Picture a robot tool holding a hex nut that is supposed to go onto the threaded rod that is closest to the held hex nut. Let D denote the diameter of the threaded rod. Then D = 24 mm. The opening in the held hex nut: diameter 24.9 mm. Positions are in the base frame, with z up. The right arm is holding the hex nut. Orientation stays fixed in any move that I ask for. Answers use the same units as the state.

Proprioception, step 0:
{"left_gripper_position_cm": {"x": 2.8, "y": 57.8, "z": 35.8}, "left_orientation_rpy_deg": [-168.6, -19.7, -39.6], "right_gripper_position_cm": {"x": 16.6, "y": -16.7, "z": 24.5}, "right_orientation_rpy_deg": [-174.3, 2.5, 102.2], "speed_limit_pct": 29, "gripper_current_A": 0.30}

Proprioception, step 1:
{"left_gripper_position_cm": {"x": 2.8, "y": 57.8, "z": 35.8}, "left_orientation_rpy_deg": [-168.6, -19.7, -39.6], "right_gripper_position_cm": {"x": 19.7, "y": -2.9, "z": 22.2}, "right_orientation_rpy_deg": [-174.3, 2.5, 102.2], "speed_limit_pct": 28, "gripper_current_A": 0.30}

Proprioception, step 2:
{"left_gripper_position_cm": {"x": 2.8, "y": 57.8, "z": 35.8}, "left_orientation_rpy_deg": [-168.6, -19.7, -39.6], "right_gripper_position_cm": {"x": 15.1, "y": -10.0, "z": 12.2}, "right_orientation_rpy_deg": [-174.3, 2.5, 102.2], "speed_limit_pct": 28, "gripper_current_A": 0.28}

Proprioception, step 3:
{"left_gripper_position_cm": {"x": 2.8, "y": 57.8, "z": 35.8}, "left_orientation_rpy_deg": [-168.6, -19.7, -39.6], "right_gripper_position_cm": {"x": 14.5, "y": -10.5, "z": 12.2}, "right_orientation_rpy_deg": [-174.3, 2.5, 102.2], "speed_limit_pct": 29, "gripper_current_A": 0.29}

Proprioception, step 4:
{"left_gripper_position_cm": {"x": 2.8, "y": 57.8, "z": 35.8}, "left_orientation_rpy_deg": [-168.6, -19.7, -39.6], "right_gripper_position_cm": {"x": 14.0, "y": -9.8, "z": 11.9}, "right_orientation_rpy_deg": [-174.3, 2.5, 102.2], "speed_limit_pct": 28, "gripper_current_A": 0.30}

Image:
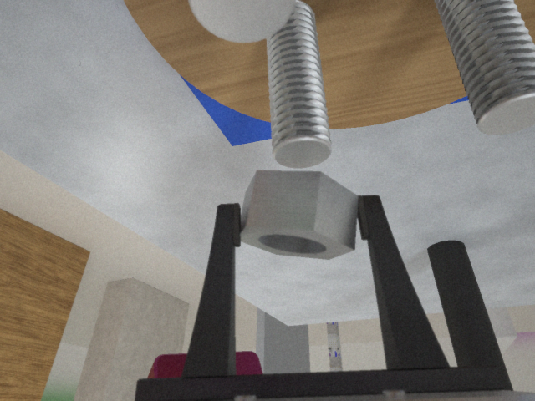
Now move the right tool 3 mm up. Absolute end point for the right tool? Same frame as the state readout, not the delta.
{"x": 14.0, "y": -9.8, "z": 12.2}
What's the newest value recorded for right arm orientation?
[-174.3, 2.5, 102.2]
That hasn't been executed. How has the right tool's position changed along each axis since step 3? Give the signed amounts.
{"x": -0.5, "y": 0.7, "z": -0.3}
